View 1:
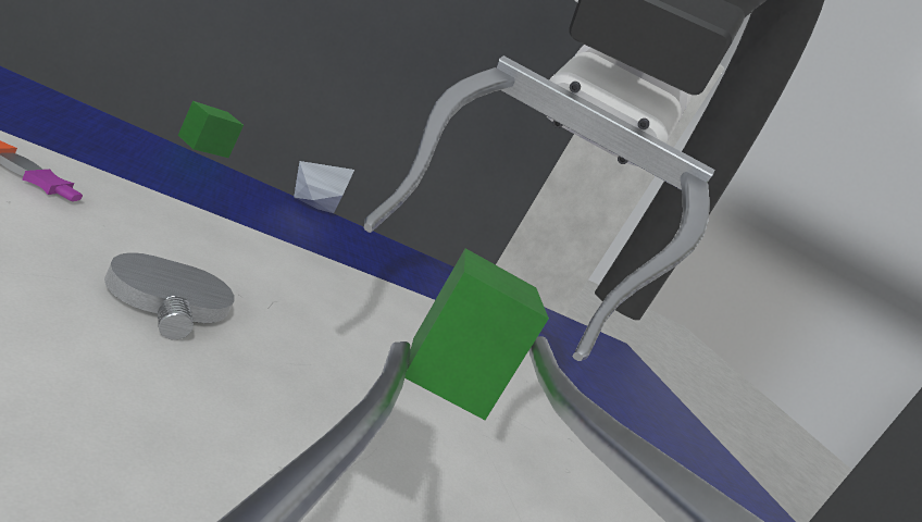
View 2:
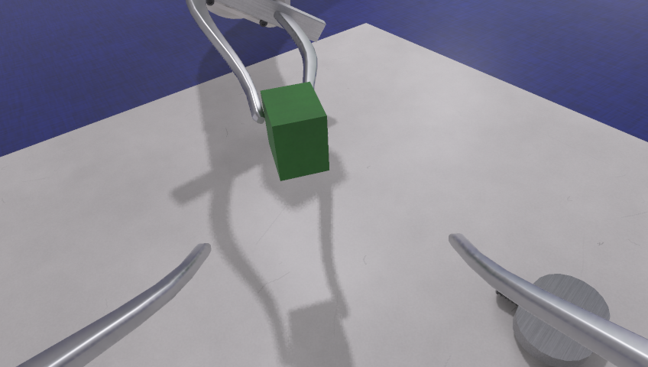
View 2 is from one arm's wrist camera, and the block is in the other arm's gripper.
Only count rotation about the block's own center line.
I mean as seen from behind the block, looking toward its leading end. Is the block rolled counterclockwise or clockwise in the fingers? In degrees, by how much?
32 degrees clockwise
